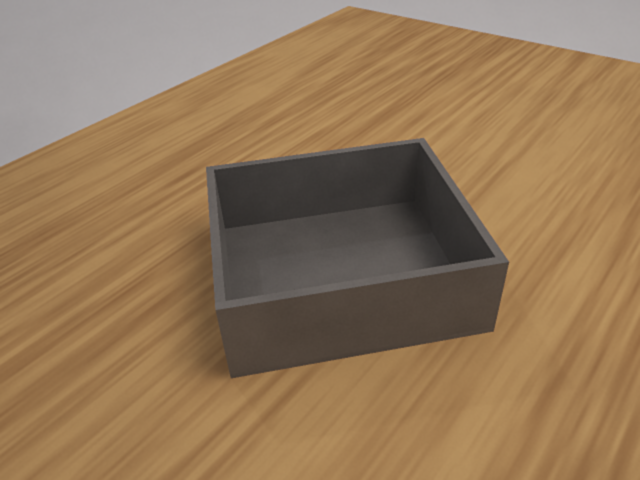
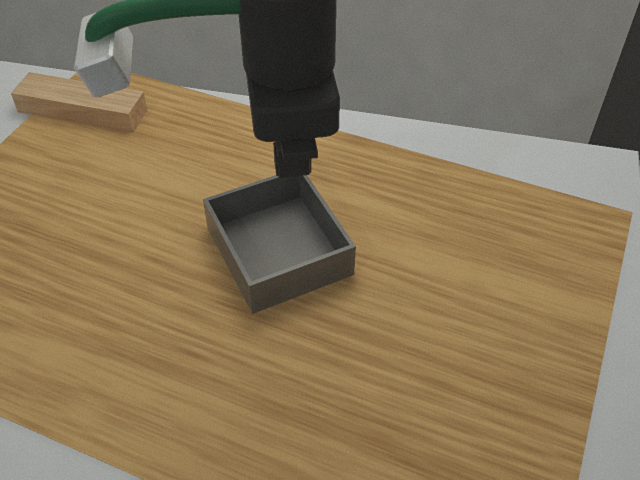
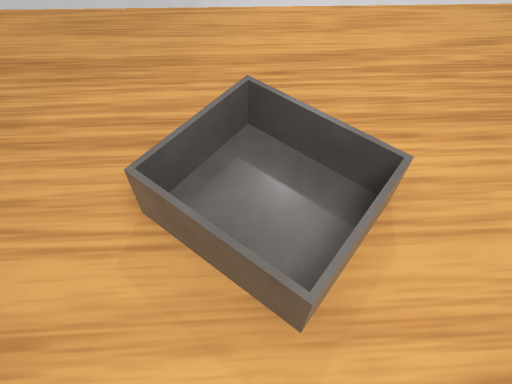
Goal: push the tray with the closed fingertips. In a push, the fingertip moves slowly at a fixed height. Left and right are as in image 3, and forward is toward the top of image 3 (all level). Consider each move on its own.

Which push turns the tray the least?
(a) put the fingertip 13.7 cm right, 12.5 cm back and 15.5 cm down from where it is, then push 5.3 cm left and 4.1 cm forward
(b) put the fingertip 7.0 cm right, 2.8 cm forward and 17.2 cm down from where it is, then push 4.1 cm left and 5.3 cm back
(a)

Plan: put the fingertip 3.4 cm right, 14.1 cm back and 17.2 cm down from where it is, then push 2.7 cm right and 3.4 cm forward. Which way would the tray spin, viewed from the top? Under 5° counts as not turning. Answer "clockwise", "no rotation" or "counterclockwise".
counterclockwise

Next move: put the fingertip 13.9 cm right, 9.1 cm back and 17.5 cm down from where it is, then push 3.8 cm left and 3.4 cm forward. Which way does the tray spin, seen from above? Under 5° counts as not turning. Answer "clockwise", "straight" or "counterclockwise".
counterclockwise

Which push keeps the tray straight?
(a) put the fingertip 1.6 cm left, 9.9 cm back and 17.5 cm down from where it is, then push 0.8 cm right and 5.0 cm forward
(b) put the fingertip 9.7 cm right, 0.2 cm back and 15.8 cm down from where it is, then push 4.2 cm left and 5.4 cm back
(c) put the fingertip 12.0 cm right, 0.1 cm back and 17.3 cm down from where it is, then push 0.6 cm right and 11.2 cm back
(b)

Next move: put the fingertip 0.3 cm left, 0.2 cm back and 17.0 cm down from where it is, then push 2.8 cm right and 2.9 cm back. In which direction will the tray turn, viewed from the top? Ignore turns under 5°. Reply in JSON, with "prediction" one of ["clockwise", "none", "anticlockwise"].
{"prediction": "none"}

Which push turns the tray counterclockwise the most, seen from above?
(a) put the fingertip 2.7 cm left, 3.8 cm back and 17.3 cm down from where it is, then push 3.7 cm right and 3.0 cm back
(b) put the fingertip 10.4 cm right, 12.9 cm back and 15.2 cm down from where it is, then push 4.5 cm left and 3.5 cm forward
(a)
